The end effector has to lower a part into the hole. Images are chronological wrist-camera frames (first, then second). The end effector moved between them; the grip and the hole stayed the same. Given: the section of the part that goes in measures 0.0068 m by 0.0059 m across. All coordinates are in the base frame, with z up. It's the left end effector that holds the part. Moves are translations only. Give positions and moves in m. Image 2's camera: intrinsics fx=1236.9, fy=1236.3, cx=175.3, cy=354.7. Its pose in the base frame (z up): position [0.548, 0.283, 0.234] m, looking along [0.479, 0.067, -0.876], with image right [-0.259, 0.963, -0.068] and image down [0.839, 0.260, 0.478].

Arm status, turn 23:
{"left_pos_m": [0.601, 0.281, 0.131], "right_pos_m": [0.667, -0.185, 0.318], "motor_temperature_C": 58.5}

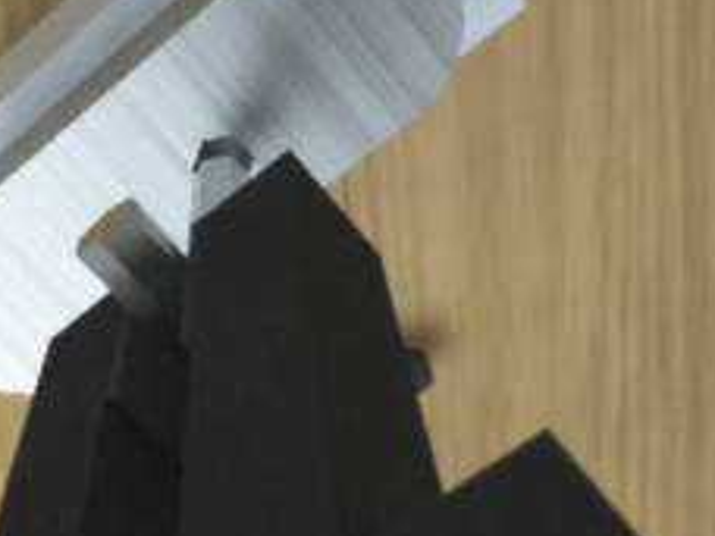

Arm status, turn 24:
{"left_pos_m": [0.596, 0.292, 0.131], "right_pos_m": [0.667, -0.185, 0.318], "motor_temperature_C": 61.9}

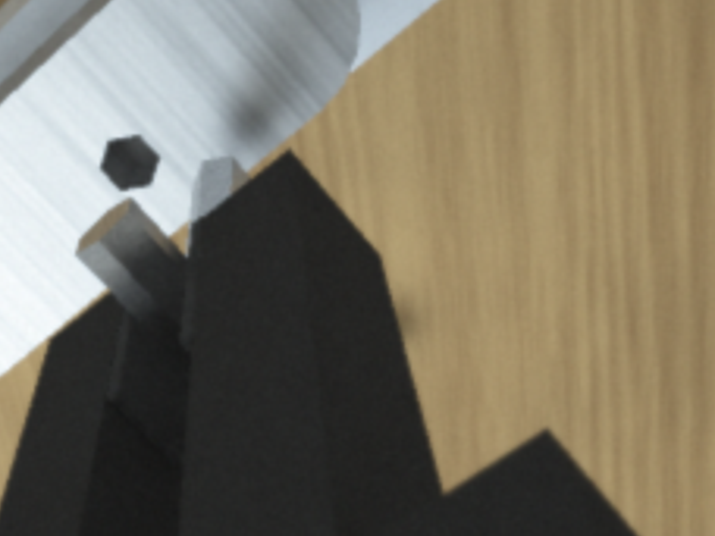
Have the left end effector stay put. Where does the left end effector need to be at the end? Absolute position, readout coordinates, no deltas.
[0.596, 0.292, 0.131]
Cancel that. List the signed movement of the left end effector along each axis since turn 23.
[-0.005, 0.011, 0.000]
